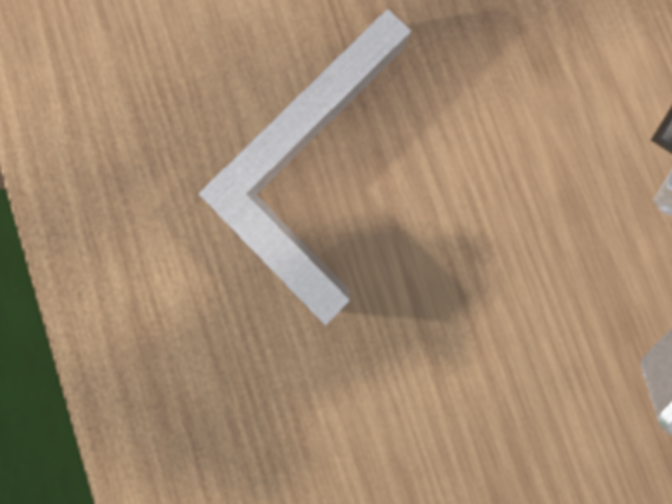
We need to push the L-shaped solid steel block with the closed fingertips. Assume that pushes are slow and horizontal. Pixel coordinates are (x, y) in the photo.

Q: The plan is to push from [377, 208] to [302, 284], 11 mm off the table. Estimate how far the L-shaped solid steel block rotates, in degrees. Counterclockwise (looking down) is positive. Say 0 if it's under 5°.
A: -12
